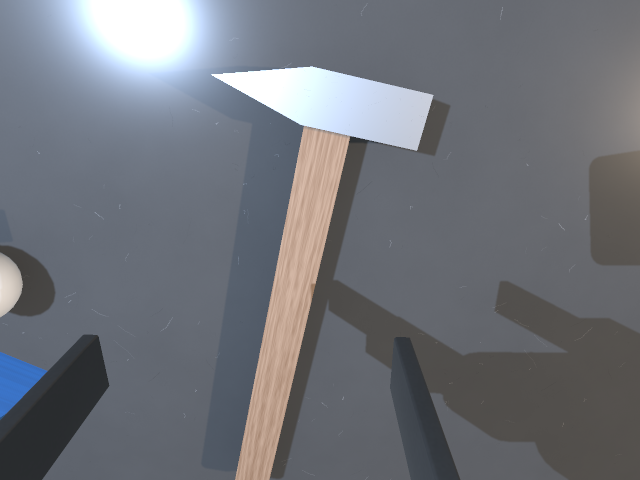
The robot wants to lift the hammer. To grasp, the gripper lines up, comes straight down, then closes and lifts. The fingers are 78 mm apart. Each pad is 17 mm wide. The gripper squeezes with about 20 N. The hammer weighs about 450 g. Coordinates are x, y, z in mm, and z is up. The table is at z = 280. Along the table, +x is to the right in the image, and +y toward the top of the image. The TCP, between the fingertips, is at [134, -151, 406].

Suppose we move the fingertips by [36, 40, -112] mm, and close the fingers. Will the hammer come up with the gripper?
Yes
